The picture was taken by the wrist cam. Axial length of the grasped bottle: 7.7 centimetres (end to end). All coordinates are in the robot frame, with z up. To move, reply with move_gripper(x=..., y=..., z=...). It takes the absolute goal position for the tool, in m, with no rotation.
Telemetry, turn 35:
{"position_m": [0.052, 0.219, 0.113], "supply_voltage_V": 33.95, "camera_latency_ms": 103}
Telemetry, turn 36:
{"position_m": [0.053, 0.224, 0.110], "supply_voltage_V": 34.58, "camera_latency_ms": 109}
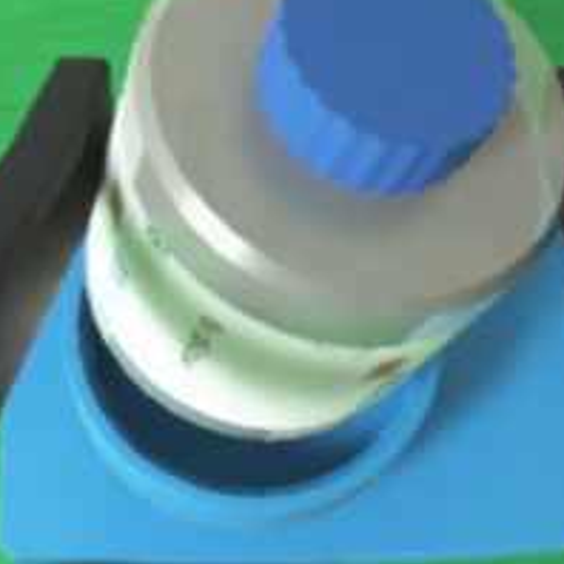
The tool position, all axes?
[0.053, 0.224, 0.110]
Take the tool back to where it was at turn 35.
move_gripper(x=0.052, y=0.219, z=0.113)
